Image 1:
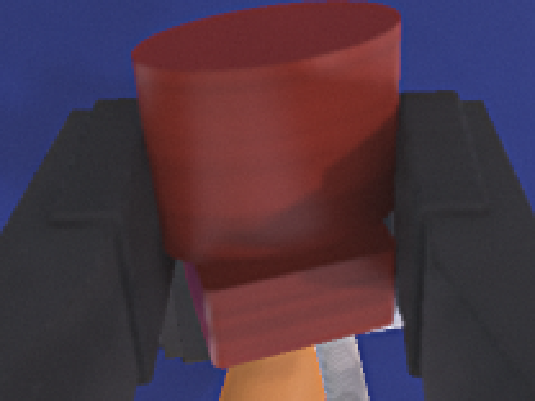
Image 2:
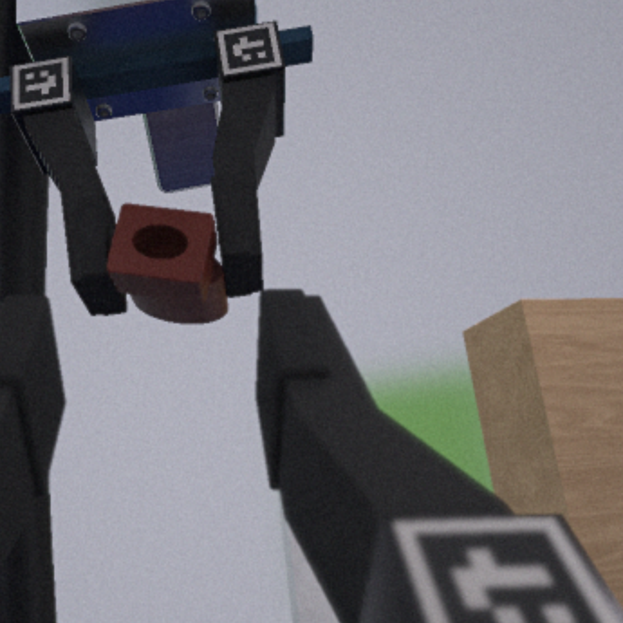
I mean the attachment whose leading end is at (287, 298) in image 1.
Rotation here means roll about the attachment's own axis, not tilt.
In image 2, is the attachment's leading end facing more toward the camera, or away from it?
toward
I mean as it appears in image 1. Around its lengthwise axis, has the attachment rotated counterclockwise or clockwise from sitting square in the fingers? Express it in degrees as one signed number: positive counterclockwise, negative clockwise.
17
